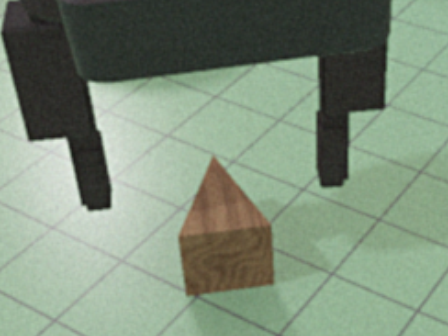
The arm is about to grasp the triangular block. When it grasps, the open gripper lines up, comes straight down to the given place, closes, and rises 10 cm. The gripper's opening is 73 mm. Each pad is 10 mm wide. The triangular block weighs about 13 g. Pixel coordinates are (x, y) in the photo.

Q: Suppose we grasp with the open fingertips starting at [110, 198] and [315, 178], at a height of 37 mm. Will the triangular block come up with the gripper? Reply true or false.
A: false
